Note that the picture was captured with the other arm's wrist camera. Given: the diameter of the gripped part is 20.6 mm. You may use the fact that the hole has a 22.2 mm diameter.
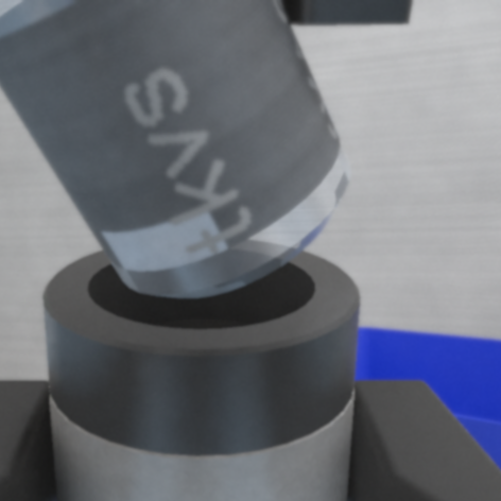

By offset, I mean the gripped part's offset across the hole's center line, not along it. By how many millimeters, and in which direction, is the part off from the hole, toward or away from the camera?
10.0 mm toward the camera
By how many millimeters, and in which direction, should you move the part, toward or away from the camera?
10.0 mm away from the camera
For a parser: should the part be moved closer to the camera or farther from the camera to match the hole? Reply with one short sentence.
It should be moved farther from the camera.
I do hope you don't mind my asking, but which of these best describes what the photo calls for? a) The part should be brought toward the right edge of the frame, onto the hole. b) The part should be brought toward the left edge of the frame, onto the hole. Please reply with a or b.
b
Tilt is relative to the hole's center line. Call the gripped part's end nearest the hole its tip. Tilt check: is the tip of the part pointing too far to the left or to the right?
right
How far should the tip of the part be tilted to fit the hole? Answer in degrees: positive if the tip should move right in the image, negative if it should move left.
-26°
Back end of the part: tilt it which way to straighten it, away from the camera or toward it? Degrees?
Away from the camera, 11°
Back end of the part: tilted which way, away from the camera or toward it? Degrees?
Toward the camera, 11°
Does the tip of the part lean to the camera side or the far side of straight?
It leans to the far side, by 11°.
